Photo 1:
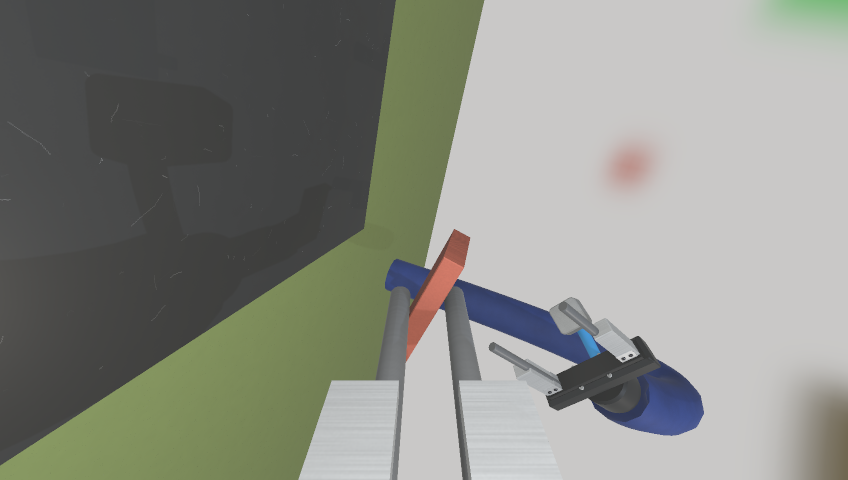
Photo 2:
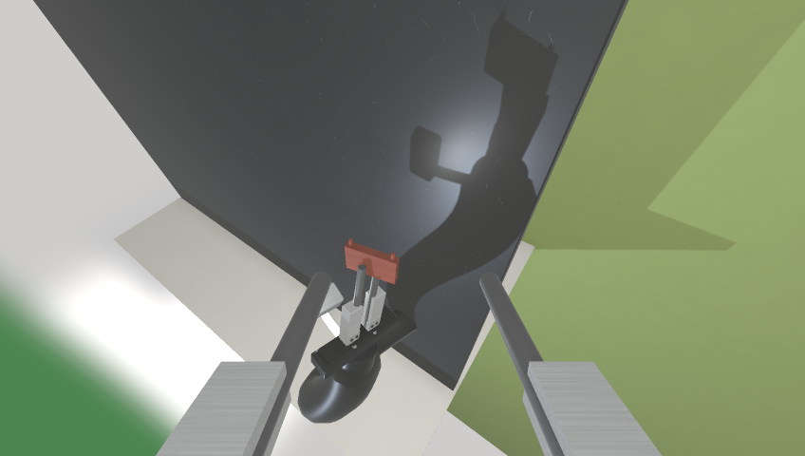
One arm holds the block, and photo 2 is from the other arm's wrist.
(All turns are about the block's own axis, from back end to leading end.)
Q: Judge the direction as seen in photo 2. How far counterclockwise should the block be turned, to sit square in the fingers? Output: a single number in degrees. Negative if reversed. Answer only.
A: -27
